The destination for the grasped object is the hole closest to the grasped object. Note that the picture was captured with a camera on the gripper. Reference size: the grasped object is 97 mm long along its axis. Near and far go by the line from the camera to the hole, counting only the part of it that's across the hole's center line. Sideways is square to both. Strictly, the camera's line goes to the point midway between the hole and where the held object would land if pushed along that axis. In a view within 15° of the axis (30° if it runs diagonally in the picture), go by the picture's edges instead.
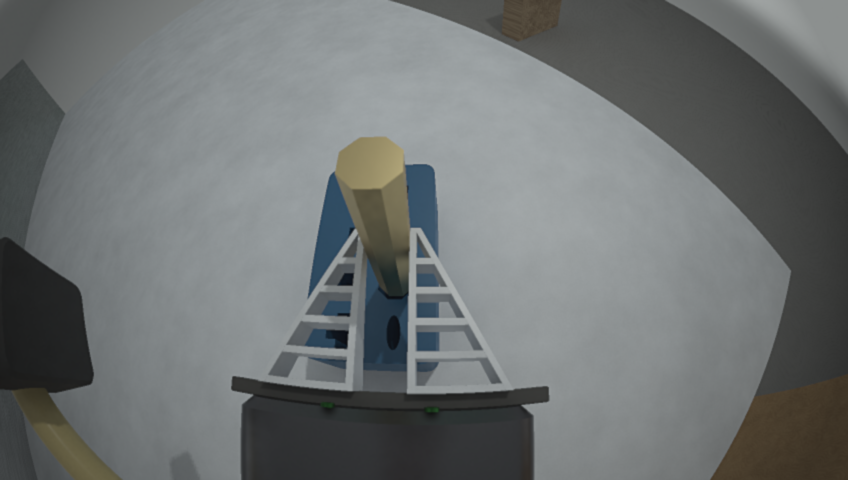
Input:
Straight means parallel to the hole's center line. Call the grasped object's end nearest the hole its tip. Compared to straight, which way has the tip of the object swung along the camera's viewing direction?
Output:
Away from the camera
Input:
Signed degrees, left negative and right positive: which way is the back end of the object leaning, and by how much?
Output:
+3°
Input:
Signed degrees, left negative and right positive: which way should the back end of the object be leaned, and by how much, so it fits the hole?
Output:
-3°
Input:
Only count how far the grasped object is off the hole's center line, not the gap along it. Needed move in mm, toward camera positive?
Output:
-2.1 mm
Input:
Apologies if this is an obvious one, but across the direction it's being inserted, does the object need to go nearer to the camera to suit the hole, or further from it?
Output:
further
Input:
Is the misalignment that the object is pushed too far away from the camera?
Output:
No
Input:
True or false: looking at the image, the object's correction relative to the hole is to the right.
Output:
False
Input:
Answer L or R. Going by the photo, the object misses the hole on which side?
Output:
R
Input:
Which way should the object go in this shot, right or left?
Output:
It should go left.
